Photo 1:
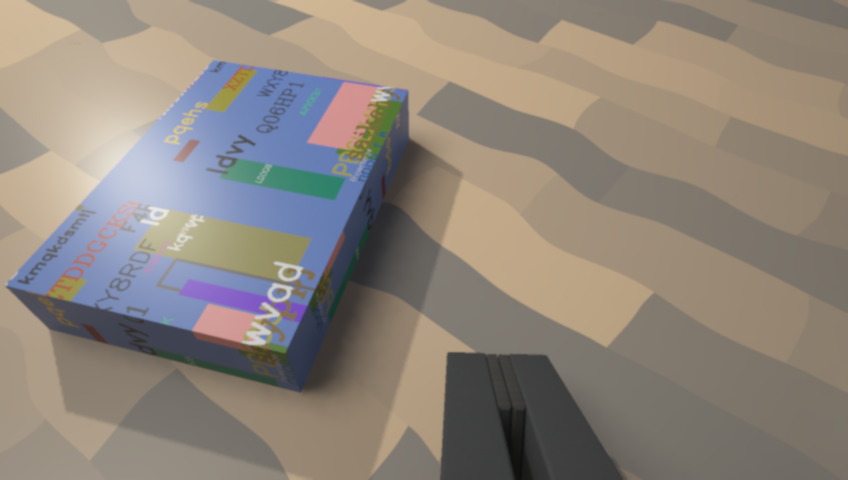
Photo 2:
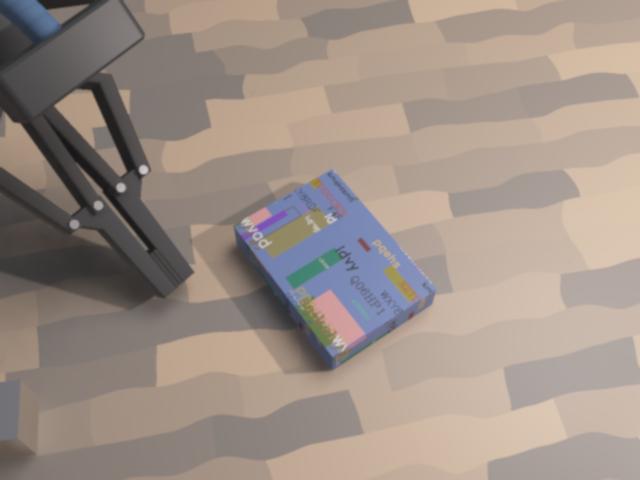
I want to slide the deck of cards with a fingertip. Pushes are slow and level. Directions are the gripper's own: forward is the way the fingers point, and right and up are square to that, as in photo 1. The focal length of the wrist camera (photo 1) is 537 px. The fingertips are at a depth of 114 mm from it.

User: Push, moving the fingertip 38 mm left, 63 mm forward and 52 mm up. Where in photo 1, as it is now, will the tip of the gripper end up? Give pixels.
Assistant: (360, 138)

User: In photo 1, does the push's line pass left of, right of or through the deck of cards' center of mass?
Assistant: Right of it

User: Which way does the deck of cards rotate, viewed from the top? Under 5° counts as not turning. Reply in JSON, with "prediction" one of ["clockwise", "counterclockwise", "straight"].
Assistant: {"prediction": "counterclockwise"}
